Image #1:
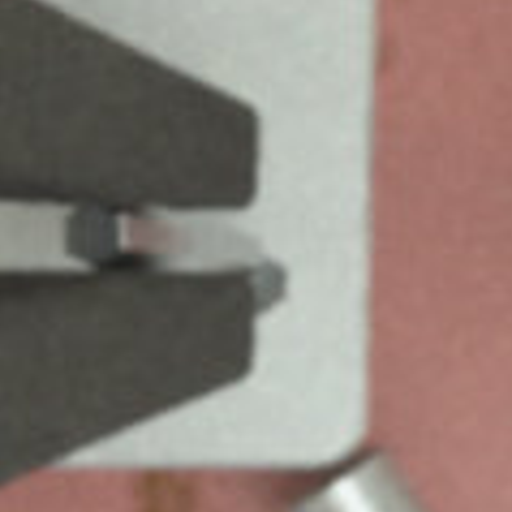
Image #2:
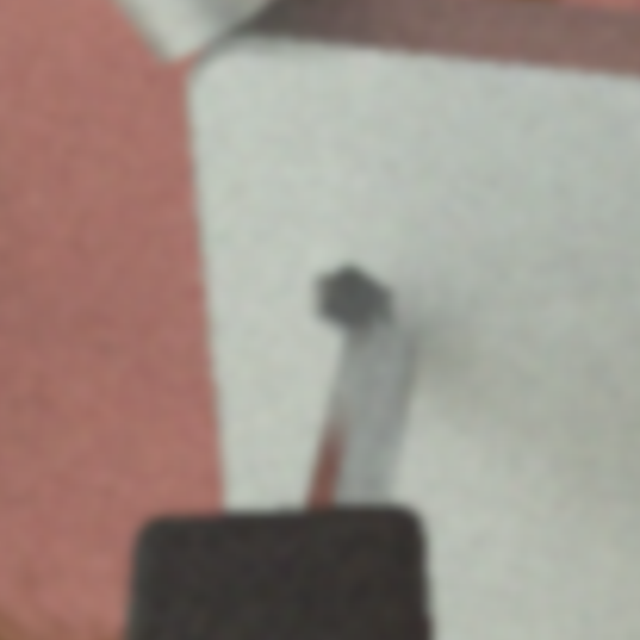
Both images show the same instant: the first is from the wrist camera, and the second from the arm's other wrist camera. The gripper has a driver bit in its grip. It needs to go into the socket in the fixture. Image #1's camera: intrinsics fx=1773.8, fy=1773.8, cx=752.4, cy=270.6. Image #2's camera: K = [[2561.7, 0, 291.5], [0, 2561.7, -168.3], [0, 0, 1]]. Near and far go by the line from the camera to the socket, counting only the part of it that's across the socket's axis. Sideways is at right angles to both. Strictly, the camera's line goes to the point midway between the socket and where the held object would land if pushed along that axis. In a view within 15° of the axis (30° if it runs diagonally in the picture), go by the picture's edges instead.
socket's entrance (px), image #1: [259, 284]
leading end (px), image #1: [240, 256]
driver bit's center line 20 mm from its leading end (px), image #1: [181, 247]
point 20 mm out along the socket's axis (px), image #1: [247, 289]
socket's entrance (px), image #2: [353, 304]
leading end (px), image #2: [381, 349]
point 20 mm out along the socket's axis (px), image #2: [238, 506]
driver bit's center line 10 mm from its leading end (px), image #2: [358, 455]
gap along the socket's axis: 1 mm
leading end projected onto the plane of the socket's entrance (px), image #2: [384, 344]
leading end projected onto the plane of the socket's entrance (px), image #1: [240, 256]
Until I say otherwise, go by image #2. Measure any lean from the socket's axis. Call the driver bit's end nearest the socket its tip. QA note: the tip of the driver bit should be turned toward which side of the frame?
Right
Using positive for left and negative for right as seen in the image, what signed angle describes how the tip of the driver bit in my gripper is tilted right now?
10°
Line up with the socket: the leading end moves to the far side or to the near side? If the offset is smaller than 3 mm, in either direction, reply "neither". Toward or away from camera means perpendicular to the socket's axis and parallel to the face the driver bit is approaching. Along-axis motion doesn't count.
neither
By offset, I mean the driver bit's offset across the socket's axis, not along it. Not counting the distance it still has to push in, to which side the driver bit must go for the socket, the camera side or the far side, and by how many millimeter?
To the camera side, 1 mm.
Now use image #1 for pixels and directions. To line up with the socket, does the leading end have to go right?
yes
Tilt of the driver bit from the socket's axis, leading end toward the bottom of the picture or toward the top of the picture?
down
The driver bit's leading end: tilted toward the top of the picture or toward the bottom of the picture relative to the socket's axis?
down
